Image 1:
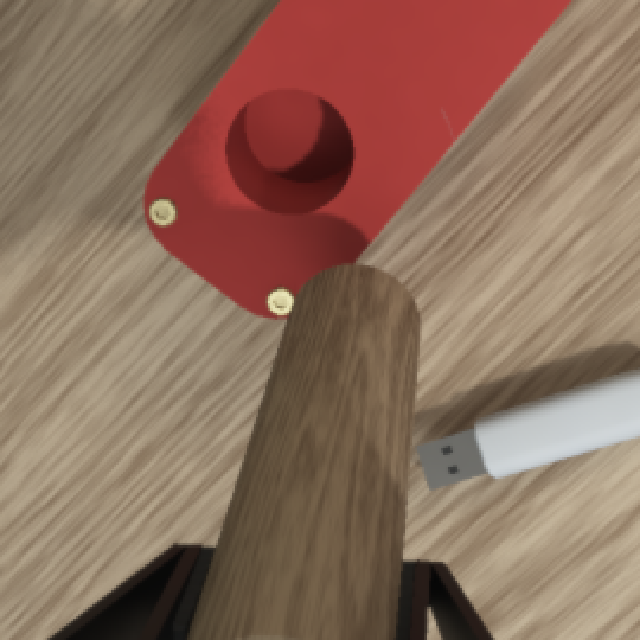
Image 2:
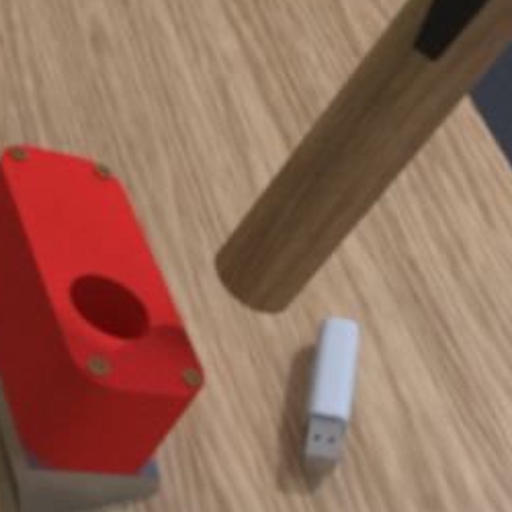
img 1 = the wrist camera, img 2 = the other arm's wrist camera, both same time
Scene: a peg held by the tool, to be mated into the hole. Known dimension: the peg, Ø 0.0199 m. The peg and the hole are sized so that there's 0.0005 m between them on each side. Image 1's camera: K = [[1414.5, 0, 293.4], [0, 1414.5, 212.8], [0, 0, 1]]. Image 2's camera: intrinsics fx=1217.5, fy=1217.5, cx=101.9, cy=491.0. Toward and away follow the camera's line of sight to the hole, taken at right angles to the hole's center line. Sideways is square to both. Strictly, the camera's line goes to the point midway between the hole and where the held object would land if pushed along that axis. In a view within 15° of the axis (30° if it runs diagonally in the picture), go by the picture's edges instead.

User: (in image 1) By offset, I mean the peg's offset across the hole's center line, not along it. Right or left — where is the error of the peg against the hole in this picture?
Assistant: Right

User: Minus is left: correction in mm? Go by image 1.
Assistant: -18 mm

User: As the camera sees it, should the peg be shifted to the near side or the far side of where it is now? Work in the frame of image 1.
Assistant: the near side

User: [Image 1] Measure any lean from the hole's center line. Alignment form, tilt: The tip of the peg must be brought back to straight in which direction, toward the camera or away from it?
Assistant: The tip must be brought back 3° away from the camera.
